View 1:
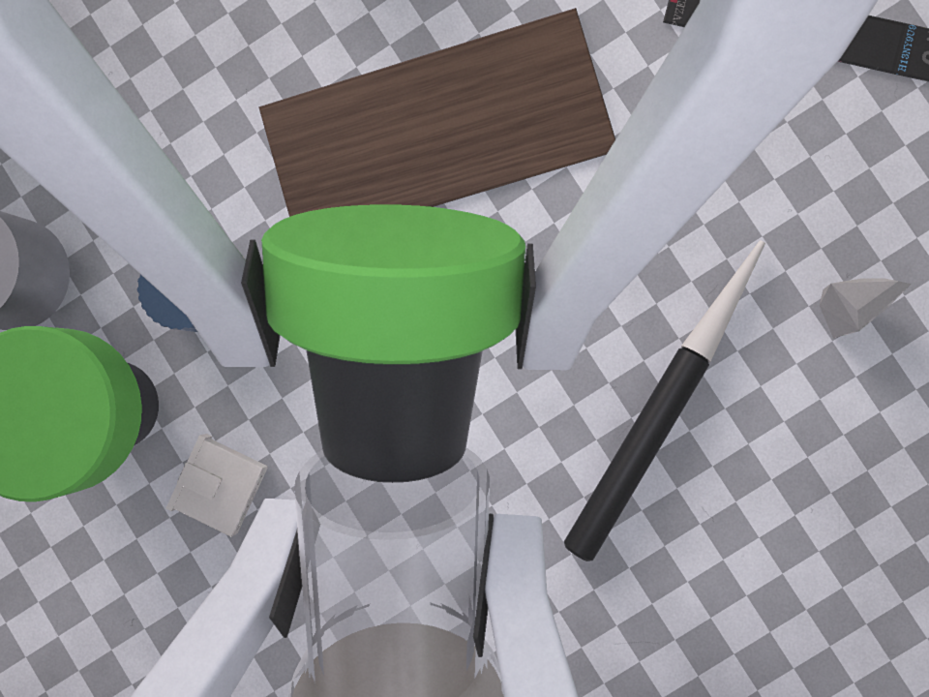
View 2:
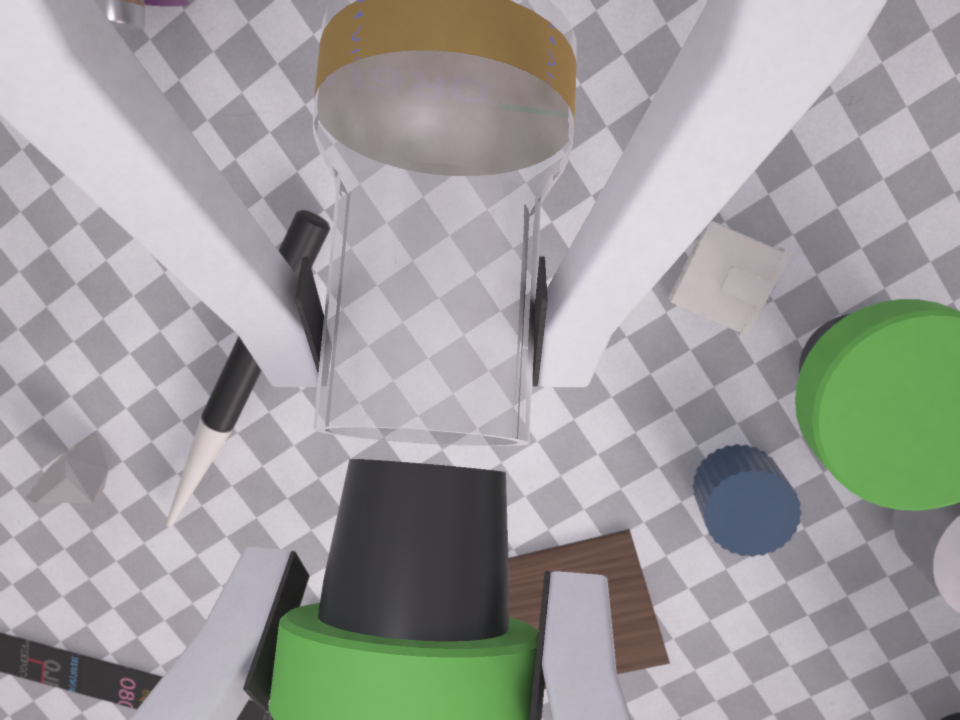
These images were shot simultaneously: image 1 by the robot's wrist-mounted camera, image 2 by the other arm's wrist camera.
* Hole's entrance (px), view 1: [393, 478]
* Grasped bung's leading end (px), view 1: [394, 442]
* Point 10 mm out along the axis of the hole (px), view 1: [392, 433]
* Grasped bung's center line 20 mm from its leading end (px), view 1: [395, 349]
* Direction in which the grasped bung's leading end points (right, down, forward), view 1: [-0.04, 0.92, 0.39]
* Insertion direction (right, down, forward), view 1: [-0.02, 0.92, 0.39]
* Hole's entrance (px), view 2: [422, 437]
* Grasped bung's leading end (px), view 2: [428, 465]
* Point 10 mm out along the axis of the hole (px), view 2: [417, 495]
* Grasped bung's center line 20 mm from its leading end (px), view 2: [417, 580]
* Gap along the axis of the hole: 4.7 mm
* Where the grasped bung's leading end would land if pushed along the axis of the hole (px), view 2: [429, 439]
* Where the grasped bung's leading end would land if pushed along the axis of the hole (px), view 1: [395, 463]

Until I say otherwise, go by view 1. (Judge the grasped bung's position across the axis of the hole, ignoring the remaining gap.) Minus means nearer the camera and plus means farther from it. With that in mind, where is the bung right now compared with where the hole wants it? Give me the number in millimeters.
+5.5 mm

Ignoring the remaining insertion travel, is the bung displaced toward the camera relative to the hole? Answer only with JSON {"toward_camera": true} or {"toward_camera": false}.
{"toward_camera": false}

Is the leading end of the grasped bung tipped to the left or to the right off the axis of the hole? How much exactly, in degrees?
1.2° left

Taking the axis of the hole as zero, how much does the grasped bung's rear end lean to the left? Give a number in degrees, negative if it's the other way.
-1.2
